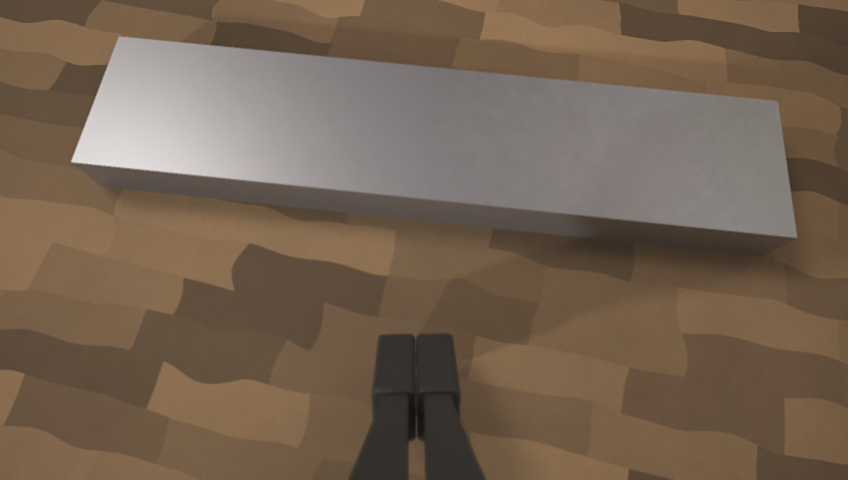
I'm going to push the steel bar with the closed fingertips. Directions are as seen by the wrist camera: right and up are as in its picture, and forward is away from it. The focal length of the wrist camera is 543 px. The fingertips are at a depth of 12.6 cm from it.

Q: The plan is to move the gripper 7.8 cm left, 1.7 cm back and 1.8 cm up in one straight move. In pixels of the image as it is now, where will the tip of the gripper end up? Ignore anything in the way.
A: [26, 284]

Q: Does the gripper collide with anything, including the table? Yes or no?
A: No

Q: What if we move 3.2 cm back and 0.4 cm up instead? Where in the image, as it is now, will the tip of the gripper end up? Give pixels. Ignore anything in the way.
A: [412, 372]

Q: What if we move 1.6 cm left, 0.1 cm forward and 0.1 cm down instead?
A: [346, 358]
